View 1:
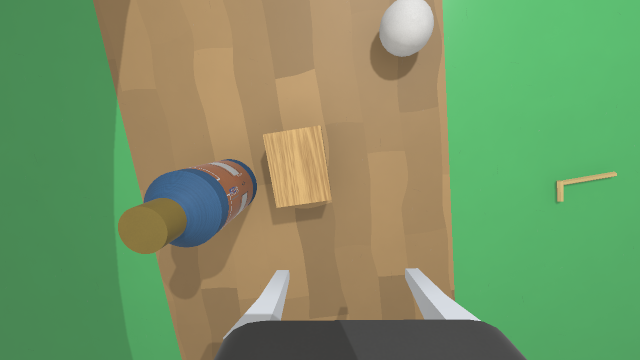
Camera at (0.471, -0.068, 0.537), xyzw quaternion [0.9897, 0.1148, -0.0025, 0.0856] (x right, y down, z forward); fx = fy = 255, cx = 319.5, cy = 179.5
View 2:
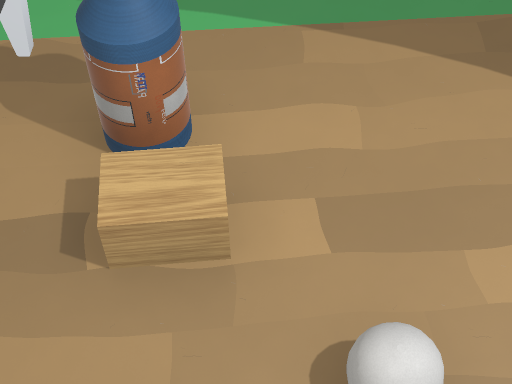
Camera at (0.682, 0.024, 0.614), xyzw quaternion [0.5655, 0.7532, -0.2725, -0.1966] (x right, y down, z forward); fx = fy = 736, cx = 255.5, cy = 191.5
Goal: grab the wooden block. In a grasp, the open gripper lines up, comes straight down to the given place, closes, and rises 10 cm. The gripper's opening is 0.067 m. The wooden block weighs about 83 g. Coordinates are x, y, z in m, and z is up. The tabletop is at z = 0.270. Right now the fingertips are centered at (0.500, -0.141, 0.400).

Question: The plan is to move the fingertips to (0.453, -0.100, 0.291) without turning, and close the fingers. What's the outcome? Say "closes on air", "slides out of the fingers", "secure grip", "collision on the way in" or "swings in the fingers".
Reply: secure grip

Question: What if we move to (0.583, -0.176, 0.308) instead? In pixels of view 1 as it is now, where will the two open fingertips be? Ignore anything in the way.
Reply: (378, 275) and (449, 274)

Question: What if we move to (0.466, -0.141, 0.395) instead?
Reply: (234, 256) and (346, 254)
